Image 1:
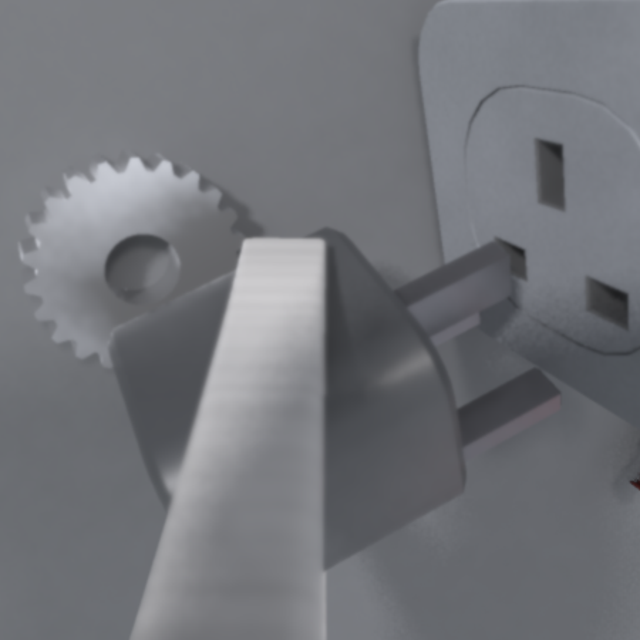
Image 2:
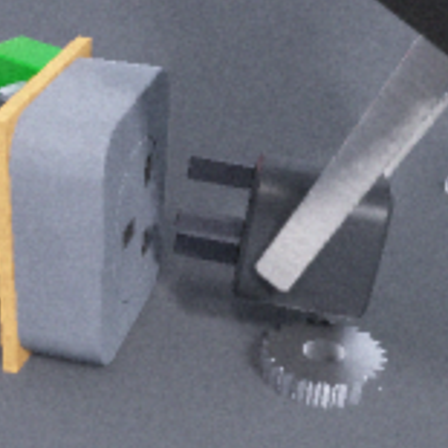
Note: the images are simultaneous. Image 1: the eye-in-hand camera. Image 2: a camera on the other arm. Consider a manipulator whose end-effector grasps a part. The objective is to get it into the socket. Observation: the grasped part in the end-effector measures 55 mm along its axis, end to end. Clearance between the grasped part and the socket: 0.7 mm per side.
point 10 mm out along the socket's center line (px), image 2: (171, 227)
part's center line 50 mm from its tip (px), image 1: (210, 456)
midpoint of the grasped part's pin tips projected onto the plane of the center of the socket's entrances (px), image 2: (147, 205)
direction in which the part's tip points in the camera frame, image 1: [0.88, -0.45, 0.15]
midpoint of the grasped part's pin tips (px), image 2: (179, 211)
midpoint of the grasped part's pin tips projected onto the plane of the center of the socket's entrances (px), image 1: (554, 280)
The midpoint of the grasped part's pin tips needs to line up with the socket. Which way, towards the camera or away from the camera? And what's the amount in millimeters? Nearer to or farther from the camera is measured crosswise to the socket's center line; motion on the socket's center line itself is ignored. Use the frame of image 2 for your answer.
towards, 9 mm
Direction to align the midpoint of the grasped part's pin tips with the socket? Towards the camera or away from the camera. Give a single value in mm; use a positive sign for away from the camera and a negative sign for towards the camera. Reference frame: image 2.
-9
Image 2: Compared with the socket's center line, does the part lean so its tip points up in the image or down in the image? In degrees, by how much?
up, 1°
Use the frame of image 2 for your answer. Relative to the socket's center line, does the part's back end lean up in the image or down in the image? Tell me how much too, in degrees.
down, 1°
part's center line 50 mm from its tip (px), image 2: (356, 243)
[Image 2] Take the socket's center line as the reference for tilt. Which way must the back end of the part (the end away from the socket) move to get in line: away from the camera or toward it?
Toward it
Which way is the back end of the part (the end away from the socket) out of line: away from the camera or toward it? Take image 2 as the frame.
Away from the camera
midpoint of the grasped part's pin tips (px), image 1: (506, 302)
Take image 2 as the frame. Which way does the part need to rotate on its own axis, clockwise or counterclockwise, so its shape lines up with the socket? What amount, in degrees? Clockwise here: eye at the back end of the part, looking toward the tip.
counterclockwise, 15°
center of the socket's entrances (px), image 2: (136, 221)
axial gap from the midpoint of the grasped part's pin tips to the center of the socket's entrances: 9 mm
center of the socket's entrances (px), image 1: (552, 222)
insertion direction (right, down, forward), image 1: [0.88, -0.38, 0.30]
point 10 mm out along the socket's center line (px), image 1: (498, 245)
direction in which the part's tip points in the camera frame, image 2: [-0.98, -0.20, 0.06]
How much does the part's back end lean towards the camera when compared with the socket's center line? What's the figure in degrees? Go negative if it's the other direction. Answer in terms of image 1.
-9
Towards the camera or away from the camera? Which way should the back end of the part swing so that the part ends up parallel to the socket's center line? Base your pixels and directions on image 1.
towards
